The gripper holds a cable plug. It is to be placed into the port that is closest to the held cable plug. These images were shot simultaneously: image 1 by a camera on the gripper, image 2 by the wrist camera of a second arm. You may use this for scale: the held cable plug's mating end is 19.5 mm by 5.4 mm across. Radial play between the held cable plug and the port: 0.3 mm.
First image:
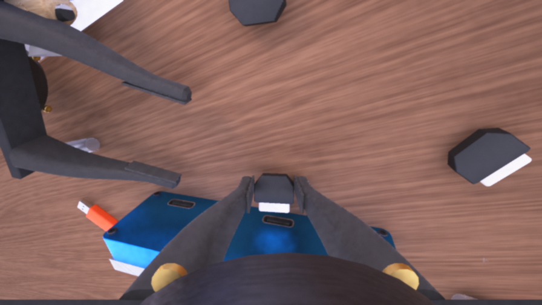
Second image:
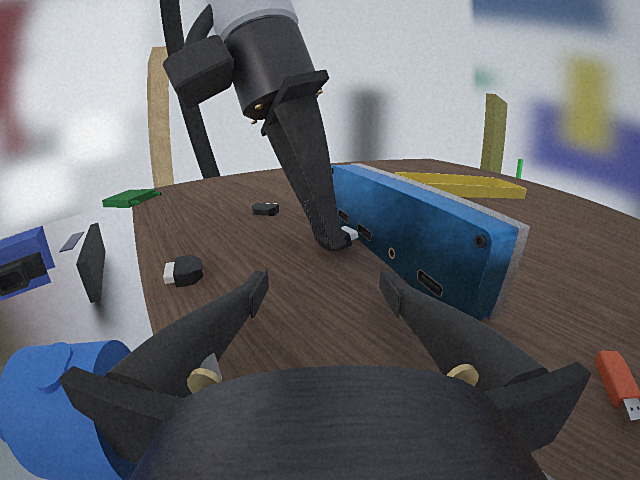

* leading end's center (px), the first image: (274, 210)
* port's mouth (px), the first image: (278, 221)
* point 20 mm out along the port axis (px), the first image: (278, 197)
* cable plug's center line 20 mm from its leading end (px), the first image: (274, 180)
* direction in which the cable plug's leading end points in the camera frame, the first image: [0.00, 0.98, 0.19]
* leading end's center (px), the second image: (351, 231)
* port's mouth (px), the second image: (364, 231)
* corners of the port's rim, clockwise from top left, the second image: (358, 223), (371, 232), (370, 240), (357, 230)
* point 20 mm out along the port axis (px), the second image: (339, 234)
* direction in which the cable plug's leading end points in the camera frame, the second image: [0.90, -0.37, 0.24]
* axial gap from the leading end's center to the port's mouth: 11.3 mm
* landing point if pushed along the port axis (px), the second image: (365, 229)
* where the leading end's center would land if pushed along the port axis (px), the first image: (274, 223)
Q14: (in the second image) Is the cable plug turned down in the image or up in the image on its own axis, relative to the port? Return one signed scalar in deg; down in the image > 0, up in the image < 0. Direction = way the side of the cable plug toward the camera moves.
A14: -7
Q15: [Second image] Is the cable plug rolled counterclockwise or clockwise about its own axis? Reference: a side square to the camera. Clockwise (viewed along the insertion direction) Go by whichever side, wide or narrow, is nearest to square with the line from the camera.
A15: clockwise
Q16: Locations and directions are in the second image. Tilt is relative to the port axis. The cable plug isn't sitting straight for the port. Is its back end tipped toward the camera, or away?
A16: Away
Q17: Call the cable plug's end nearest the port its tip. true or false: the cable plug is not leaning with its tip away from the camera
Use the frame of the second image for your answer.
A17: true
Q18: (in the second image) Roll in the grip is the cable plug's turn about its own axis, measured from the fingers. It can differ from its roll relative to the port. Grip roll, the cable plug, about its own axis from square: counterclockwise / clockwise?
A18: clockwise
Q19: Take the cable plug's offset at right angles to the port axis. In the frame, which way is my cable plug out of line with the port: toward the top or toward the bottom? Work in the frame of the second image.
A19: top
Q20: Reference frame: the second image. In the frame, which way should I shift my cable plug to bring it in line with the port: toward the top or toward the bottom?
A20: bottom
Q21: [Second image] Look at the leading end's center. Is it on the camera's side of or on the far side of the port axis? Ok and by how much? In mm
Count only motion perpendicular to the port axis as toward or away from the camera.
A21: camera's side, 2.8 mm
